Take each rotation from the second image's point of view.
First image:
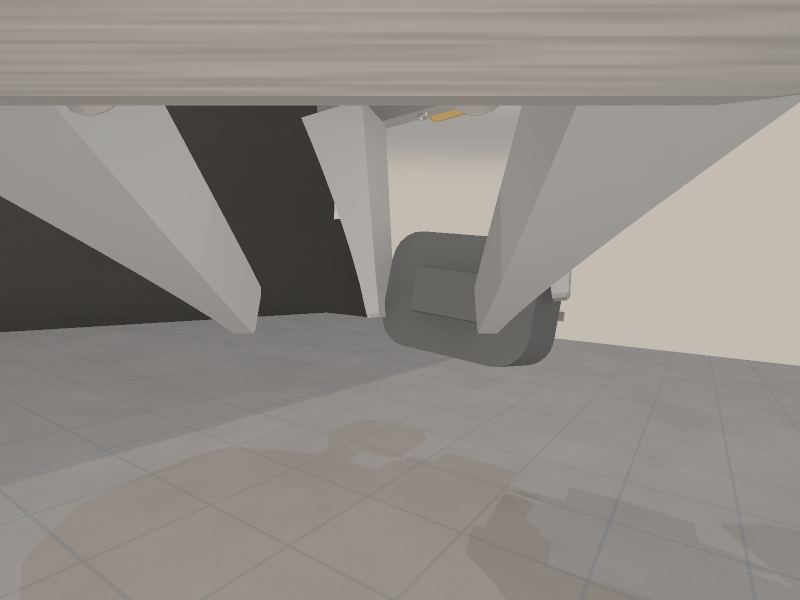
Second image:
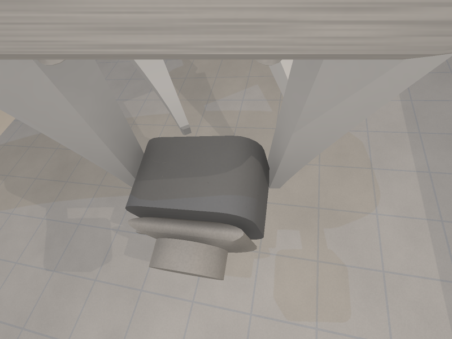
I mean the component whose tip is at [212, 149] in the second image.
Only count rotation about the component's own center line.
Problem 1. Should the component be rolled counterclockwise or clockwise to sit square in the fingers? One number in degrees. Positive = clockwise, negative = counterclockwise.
16
